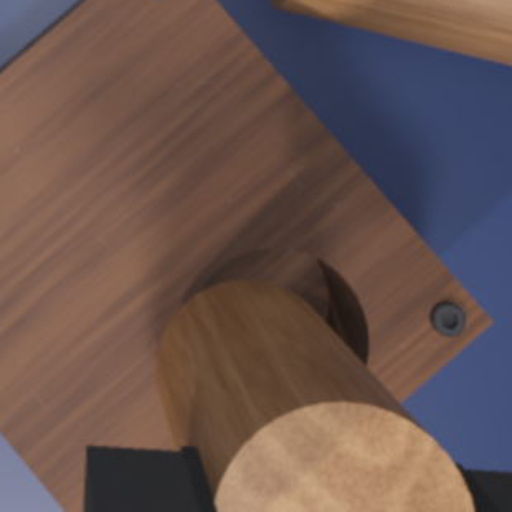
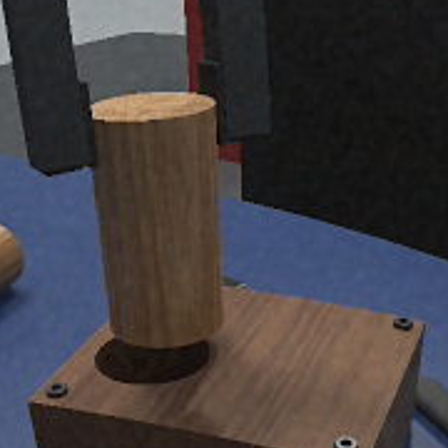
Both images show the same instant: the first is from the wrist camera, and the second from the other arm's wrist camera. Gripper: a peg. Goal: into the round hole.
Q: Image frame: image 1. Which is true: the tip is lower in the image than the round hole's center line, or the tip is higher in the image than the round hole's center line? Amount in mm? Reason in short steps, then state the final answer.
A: Tip at (247, 373), round hole at (277, 340)
Gap along the axis ≈ 7.0 mm
Pushed straight in, it lands at (239, 360)
Its miss has a component of 20.1 px down in the image
Scale that way ≈ 6.16 px/mm
Offset = 20.1 / 6.16 = 3.3 mm
Answer: Lower, 3.3 mm
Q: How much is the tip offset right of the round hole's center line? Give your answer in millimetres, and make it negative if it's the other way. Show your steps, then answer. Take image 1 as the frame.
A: Tip at (247, 373), round hole at (277, 340)
Gap along the axis ≈ 7.0 mm
Pushed straight in, it lands at (239, 360)
Its miss has a component of 38.0 px left
Scale that way ≈ 6.05 px/mm
Offset = 38.0 / 6.05 = 6.3 mm
Answer: -6.3
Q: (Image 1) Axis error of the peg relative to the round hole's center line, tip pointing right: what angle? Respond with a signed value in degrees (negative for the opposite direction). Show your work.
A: Tip at (247, 373)
50 mm back along its center line: (324, 506)
If it were straight, that would be at (324, 506)
The difference has a component of 0.0 px left
At about 8.51 px/mm, that's 0.0 / 8.51 = 0.0 mm
Its rear end leans asin(0.0 / 50) = 0° that way
Answer: 0
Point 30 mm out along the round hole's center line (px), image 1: (321, 401)
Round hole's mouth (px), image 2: (152, 354)
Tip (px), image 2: (166, 320)
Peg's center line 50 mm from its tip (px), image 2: (152, 139)
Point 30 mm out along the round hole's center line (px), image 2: (142, 250)
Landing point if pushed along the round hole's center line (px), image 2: (168, 343)
